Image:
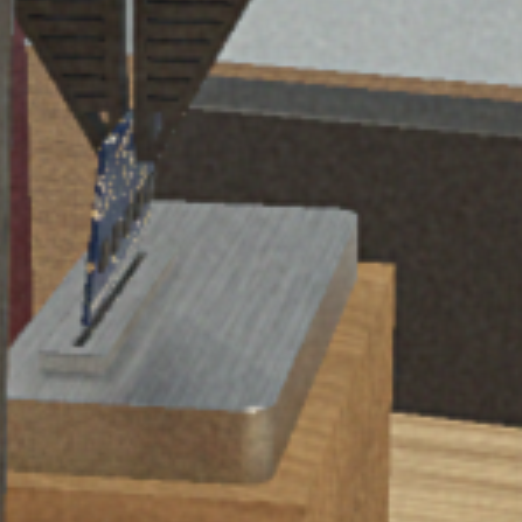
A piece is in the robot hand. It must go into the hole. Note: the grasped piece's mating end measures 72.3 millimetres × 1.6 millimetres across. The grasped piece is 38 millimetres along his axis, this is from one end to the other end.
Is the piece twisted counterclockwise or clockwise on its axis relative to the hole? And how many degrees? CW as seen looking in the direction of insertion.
1° counterclockwise

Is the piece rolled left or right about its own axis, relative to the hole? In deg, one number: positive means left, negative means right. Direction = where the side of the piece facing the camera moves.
-1

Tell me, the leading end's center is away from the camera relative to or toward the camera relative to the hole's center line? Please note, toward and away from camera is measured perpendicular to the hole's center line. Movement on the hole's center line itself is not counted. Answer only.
toward

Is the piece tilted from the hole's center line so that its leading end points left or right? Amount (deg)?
7° left

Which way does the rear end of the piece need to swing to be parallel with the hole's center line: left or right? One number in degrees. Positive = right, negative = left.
-7

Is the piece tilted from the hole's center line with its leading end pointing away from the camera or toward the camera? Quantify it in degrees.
1° away

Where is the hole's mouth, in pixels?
(111, 296)

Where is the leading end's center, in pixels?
(115, 277)

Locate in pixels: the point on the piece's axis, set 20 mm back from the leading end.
(125, 188)

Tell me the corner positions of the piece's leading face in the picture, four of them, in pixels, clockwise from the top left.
(138, 235), (145, 236), (89, 324), (81, 323)

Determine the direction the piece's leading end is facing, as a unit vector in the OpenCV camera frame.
[-0.12, 0.93, 0.35]

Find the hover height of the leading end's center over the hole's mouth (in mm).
8.3

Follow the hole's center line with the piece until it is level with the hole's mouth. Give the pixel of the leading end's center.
(116, 314)

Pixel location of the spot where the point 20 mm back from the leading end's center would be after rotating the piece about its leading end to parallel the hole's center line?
(114, 187)

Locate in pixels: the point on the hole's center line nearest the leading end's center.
(111, 260)
